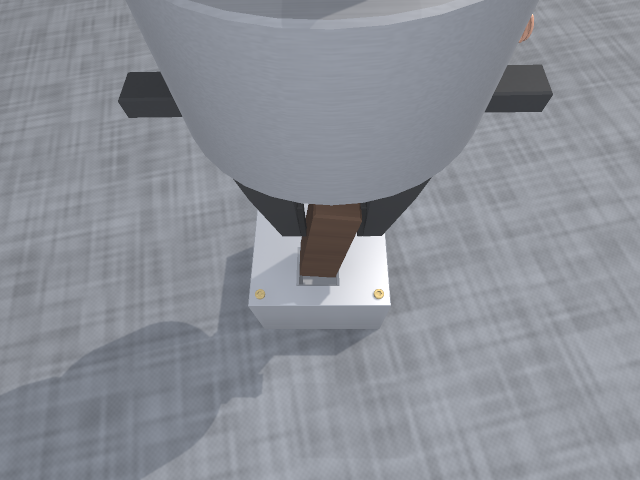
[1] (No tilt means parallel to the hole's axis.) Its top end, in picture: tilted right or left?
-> right
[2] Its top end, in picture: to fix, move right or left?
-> left
